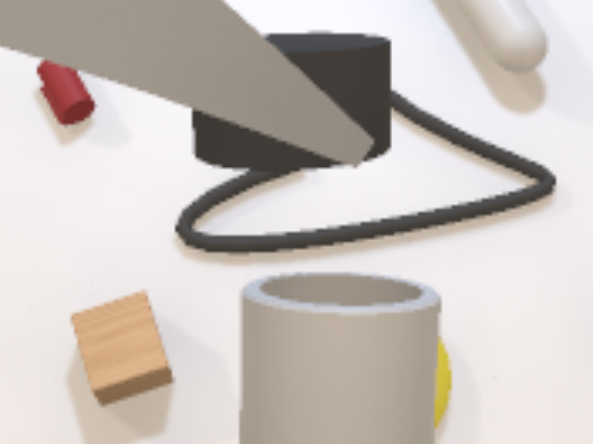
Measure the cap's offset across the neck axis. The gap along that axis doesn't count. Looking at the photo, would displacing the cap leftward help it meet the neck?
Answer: No
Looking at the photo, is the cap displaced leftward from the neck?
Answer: Yes
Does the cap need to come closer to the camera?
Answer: Yes.
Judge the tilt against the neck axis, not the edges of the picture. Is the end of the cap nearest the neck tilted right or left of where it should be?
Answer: right
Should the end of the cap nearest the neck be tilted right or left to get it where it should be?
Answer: left
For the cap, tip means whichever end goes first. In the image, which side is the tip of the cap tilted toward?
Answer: Right
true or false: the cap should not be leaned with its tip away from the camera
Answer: true
